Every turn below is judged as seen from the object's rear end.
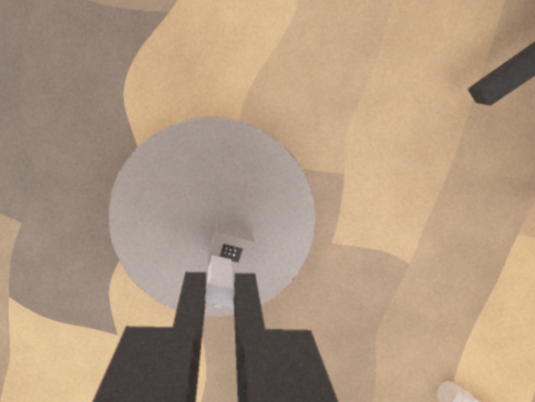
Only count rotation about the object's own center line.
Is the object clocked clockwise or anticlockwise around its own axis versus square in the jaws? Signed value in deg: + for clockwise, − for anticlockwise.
+12
